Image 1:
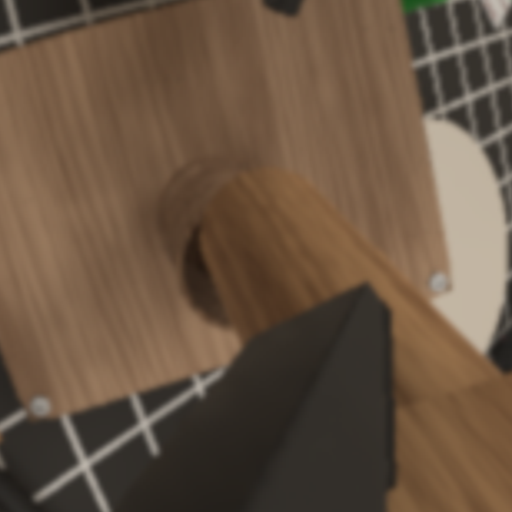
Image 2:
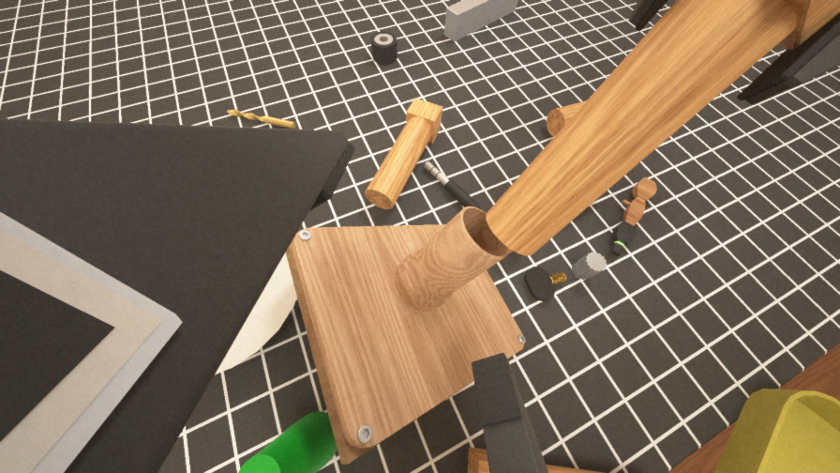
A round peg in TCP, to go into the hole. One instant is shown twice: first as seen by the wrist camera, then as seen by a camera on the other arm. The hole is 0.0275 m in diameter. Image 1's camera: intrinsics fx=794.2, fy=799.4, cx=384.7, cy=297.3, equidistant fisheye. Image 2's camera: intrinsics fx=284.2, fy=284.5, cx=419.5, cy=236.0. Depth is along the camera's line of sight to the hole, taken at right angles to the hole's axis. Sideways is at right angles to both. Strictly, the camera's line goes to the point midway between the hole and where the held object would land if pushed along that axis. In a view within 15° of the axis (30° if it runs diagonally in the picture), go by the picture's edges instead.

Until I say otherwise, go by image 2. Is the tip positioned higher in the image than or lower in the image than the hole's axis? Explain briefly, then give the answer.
Tip at (510, 232), hole at (485, 231)
Gap along the axis ≈ 12.3 mm
Pushed straight in, it lands at (489, 247)
Its miss has a component of 15.4 px down in the image
Scale that way ≈ 2.18 px/mm
Offset = 15.4 / 2.18 = 7.1 mm
Answer: Lower
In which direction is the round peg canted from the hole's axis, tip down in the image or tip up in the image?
Down
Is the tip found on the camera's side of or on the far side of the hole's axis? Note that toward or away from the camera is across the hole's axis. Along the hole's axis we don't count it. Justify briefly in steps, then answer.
Image 2: tip at (510, 232), hole at (485, 231)
Image 1: tip at (265, 232), hole at (247, 265)
Let g be the gap along the axis, d the offset away from image 2's camera, and s the offset downward in image 2
s ≈ 7.0 mm
In image 2 it looks 7.7 mm out along the axis: 0.88 g + 0.47 d - 0.01 s = 7.7
In image 1 it looks 6.3 mm across the axis (right is positive): -1.0 d - 0.02 s = 6.3
Solving: g = 12.3 mm, d = -6.4 mm
Answer: Camera's side
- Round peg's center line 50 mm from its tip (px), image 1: (343, 347)
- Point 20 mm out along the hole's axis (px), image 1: (263, 290)
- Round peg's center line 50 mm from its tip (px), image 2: (614, 130)
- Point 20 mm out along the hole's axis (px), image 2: (517, 205)
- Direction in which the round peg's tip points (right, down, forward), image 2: [-0.49, 0.65, 0.58]
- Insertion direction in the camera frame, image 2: [-0.55, 0.55, 0.62]
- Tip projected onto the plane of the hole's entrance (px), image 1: (255, 220)
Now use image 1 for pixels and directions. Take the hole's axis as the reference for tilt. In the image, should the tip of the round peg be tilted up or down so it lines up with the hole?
down
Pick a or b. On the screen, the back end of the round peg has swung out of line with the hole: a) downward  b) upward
a
